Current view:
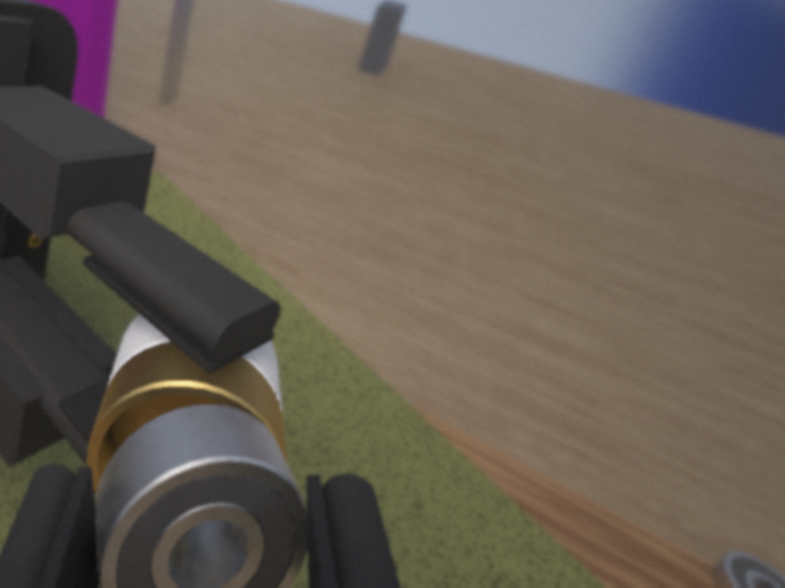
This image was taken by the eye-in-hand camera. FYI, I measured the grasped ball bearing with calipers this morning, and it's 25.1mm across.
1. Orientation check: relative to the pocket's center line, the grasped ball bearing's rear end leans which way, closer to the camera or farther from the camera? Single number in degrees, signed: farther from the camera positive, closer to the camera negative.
-3
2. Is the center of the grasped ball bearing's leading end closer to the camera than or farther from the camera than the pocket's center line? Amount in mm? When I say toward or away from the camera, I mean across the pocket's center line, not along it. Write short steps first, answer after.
Leading end at [192, 492], pocket at [185, 473]
Gap along the axis ≈ 7.3 mm
Pushed straight in, it lands at [196, 447]
Its miss has a component of 27.8 px closer to the camera
Scale that way ≈ 5.98 px/mm
Offset = 27.8 / 5.98 = 4.6 mm
=> closer, 4.6 mm
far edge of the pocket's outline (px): [178, 547]
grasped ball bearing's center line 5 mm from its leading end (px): [201, 528]
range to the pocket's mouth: 9.7 cm
